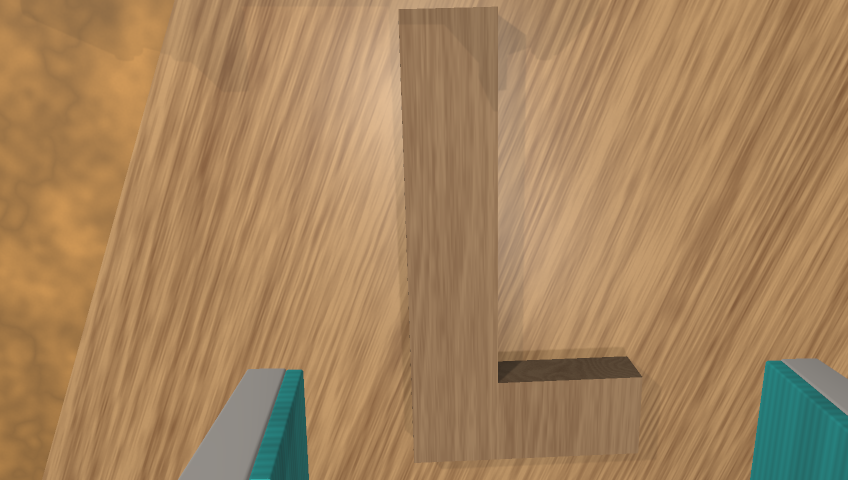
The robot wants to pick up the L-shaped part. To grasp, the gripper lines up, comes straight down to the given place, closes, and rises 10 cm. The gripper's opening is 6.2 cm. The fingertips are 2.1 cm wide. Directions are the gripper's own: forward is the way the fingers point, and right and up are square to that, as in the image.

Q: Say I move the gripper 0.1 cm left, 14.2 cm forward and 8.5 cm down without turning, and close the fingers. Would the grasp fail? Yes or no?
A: Yes

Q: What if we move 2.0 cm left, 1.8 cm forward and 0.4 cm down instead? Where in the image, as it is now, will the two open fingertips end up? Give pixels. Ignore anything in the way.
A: (198, 402) and (581, 395)

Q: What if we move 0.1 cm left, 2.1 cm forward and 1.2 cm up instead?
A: (312, 299) and (694, 293)
